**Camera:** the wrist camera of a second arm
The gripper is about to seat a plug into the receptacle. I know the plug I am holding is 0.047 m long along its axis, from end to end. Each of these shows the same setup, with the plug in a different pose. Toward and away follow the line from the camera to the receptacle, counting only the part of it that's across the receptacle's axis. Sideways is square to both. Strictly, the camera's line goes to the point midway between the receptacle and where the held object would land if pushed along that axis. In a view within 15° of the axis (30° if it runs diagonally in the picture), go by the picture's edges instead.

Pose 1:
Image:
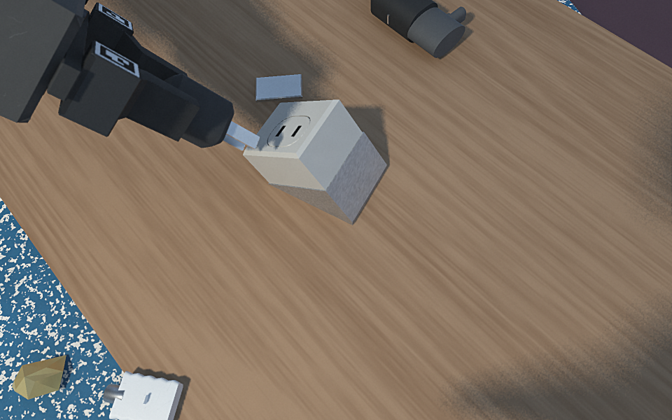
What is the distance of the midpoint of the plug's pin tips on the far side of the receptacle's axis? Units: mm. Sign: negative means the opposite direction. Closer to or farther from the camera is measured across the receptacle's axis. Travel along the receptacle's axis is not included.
-10.6
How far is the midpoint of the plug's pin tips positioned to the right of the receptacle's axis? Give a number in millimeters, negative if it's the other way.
-18.3
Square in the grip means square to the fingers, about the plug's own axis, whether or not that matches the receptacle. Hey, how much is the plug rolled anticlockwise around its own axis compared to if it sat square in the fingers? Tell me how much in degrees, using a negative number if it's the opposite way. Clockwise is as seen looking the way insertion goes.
+32
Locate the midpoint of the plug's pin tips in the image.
[250, 144]
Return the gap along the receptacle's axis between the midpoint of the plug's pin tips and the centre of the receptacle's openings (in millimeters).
13.1

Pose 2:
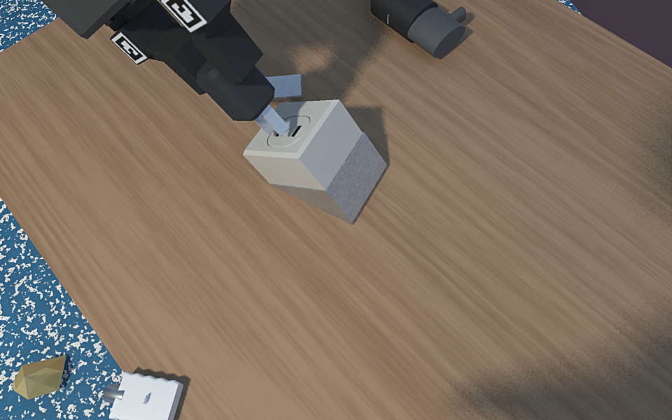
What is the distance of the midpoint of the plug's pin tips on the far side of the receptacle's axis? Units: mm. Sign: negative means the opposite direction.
-2.1
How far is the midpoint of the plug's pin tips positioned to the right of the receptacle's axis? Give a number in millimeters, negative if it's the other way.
-3.9
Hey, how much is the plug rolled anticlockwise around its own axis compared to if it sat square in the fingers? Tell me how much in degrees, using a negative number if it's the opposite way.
-7
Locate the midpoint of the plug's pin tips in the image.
[279, 131]
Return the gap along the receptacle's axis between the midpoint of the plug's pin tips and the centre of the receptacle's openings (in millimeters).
4.1

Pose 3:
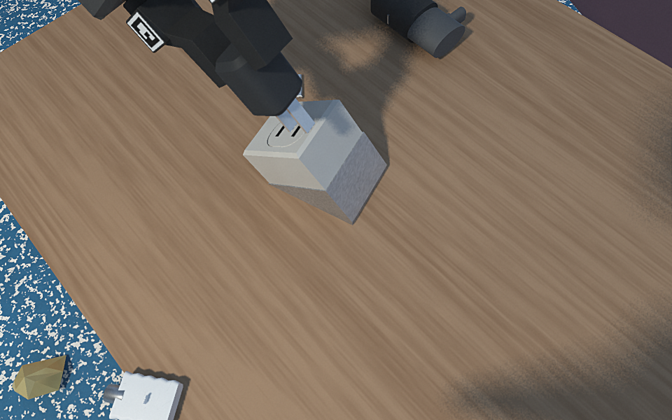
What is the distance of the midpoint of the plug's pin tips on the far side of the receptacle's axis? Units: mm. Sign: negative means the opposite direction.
-26.4
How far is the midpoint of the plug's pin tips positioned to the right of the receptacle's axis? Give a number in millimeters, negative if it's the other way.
+6.1
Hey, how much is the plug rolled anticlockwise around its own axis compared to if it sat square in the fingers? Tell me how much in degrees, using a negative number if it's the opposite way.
-4
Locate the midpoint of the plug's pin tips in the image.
[302, 128]
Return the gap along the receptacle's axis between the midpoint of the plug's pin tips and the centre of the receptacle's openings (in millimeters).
10.4

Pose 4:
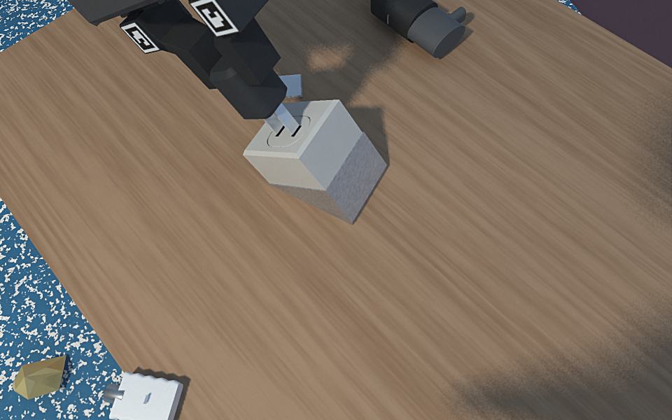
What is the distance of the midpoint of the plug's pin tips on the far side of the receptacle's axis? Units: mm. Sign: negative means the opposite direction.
0.0
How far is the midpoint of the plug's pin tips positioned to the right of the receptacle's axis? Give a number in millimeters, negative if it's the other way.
0.0
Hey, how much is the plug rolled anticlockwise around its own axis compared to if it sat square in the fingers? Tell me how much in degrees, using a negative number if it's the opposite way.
0
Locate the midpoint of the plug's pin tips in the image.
[287, 130]
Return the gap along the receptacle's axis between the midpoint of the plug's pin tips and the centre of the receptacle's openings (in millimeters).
0.6

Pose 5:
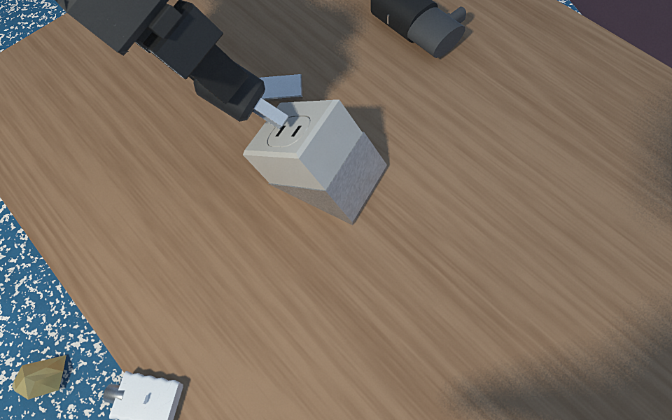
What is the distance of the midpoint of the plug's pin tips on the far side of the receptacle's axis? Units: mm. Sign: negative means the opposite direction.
+2.3
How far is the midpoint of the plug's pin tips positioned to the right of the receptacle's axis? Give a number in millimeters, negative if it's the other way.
+1.0
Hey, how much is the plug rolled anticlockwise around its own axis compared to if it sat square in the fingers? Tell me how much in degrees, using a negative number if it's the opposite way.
+8
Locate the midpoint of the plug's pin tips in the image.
[284, 123]
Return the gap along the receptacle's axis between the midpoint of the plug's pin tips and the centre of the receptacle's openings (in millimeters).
3.9
